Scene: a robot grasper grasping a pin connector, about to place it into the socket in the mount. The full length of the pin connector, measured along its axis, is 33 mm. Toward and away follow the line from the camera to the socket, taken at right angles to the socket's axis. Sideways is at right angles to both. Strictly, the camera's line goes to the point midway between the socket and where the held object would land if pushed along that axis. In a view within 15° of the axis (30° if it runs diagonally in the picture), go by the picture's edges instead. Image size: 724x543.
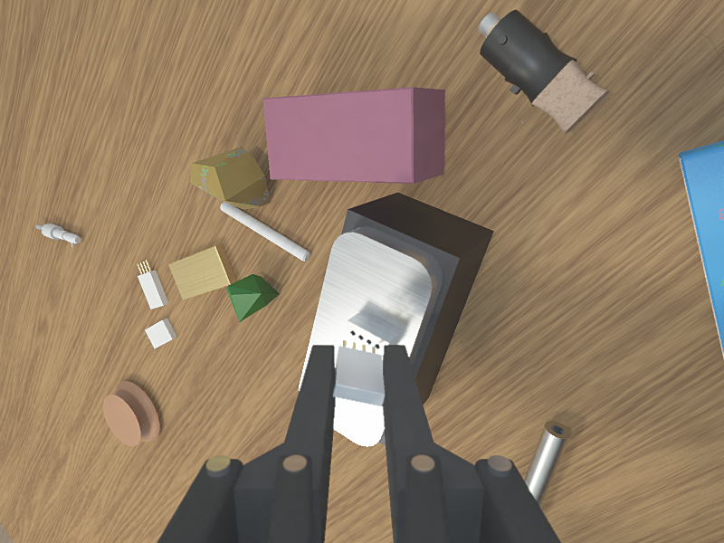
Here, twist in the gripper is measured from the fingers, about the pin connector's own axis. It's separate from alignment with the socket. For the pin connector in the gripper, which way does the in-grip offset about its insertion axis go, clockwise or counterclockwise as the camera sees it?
clockwise
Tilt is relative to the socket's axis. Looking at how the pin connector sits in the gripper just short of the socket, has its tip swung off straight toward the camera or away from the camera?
Its tip has swung 22° away from the camera.
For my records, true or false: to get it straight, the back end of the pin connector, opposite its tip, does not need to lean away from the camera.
False
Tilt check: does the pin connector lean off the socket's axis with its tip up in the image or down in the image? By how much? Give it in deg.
Up, 21 degrees
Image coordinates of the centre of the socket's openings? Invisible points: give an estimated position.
(364, 339)
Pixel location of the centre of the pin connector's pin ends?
(359, 344)
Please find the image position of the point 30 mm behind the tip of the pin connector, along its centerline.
(359, 391)
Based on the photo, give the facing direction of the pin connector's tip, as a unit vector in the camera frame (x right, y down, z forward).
[0.00, -0.31, 0.95]
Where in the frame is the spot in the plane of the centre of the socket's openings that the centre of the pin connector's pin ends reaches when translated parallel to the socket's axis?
(364, 339)
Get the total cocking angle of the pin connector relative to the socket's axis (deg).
30 degrees
